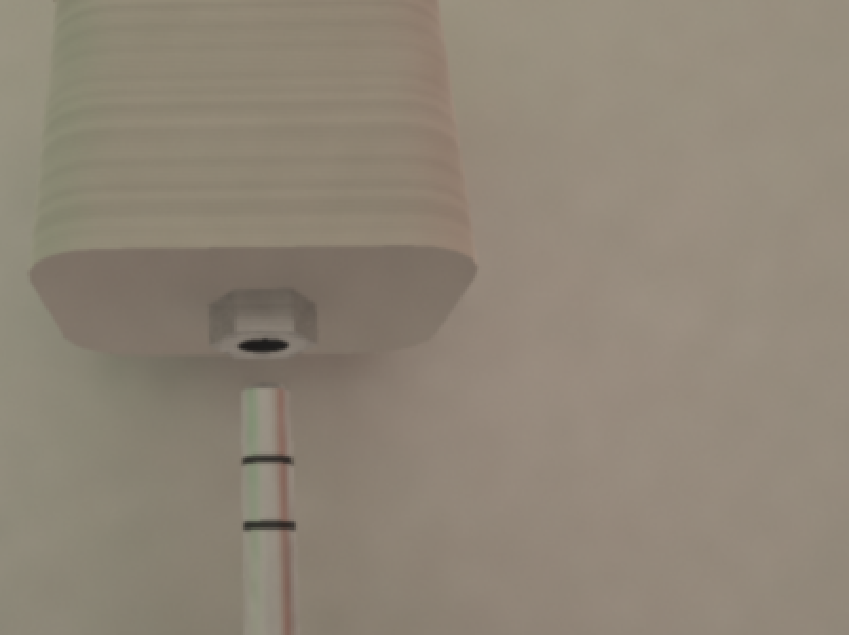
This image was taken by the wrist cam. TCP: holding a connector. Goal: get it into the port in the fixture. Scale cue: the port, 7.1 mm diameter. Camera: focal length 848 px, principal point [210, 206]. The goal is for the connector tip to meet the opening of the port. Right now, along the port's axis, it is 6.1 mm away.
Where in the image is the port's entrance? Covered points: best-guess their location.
[263, 345]

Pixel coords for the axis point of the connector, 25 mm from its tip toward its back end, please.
[271, 600]

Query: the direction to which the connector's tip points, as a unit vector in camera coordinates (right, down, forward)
[0.00, -0.91, 0.41]

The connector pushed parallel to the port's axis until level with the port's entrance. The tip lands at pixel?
[263, 340]

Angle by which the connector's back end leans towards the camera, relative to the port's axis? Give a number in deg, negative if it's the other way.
-1

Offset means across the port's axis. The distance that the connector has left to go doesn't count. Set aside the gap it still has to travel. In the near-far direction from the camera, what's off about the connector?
It's too near the camera.

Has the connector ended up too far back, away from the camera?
No

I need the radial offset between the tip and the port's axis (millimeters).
2.4 mm

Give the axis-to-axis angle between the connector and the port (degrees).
1°
